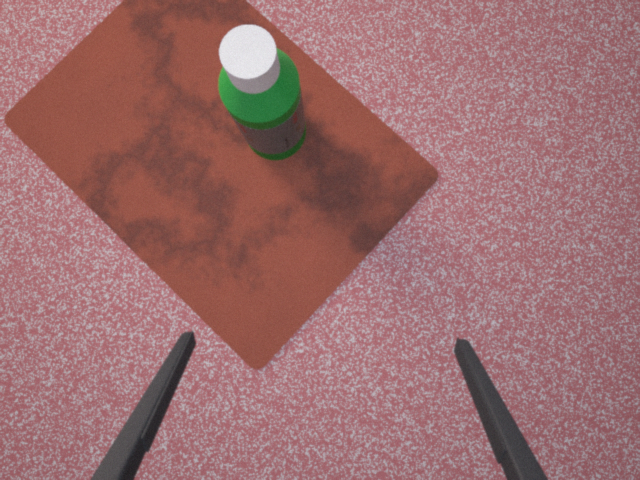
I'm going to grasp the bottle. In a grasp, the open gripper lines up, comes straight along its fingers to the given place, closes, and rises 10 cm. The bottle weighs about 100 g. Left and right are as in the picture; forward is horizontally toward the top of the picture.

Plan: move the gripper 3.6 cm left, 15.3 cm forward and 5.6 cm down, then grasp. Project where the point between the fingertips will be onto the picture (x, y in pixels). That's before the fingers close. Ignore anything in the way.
[261, 44]

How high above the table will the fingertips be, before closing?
7.4 cm

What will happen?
It's held firmly, and lifts cleanly.

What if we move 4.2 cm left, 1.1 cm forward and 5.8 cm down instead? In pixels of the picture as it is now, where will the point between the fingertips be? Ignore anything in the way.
[246, 298]

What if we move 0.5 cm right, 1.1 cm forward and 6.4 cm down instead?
[333, 297]

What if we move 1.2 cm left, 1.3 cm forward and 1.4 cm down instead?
[295, 301]

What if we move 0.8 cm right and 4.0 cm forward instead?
[345, 231]

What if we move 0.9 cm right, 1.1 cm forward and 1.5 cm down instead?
[345, 306]

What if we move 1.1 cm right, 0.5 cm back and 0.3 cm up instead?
[353, 356]

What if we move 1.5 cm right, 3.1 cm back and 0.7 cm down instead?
[363, 422]
